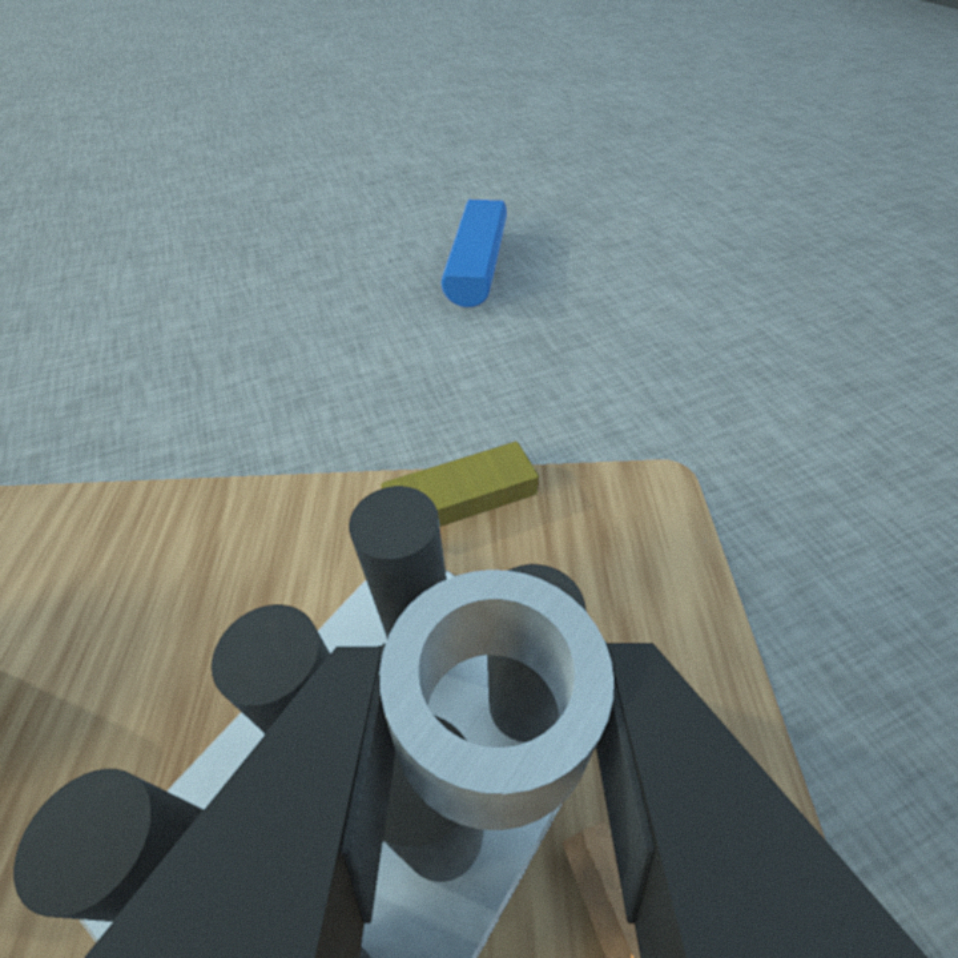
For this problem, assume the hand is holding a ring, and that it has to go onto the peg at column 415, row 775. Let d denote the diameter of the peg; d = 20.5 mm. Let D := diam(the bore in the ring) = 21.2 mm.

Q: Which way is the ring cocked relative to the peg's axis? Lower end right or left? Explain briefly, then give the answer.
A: Lower end at (493, 717)
10 mm back along its center line: (494, 690)
If it were straight, that would be at (492, 695)
The difference has a component of 2.4 px right
At about 6.89 px/mm, that's 2.4 / 6.89 = 0.3 mm
Its back end leans asin(0.3 / 10) = 2° that way, so its lower end points left
So: Left
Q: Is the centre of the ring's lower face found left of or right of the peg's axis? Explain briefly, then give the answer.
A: Lower end at (493, 717), peg at (415, 775)
Gap along the axis ≈ 12.0 mm
Pushed straight on, it lands at (493, 739)
Its miss has a component of 77.2 px right
Scale that way ≈ 5.82 px/mm
Offset = 77.2 / 5.82 = 13.3 mm
So: Right
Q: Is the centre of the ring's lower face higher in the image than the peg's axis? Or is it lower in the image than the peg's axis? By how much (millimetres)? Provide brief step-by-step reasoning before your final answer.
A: Lower end at (493, 717), peg at (415, 775)
Gap along the axis ≈ 12.0 mm
Pushed straight on, it lands at (493, 739)
Its miss has a component of 35.8 px up in the image
Scale that way ≈ 6.29 px/mm
Offset = 35.8 / 6.29 = 5.7 mm
So: 5.7 mm higher
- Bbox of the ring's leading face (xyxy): [394, 628, 592, 830]
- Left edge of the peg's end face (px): (355, 776)
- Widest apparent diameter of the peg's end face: 135 px
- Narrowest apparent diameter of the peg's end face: 119 px
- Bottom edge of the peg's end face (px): (411, 847)
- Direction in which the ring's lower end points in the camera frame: [-0.01, 0.69, 0.72]
